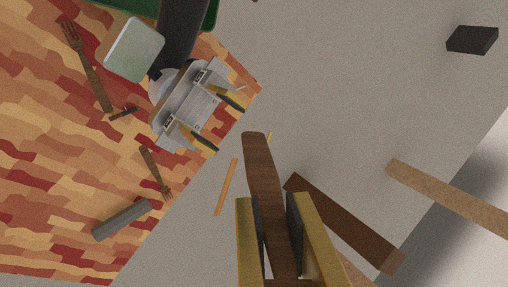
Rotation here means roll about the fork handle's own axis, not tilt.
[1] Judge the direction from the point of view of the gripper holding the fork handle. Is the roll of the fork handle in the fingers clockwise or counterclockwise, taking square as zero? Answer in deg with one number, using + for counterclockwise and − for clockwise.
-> -9.0
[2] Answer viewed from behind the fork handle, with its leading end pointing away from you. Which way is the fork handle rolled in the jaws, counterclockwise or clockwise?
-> Clockwise
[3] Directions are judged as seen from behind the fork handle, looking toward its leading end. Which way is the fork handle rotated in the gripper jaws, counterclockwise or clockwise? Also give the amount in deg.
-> Clockwise, 9.0 degrees
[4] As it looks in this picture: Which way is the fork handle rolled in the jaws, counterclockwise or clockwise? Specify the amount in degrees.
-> Clockwise, 9.0 degrees
